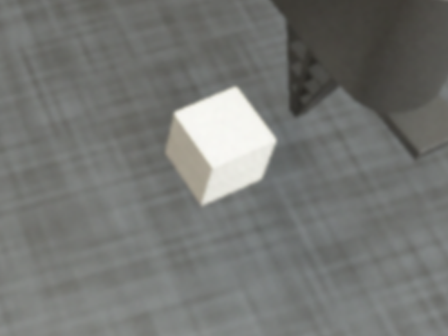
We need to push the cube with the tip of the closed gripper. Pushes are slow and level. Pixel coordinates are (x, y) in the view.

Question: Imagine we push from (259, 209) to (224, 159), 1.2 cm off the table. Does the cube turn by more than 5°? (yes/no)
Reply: no
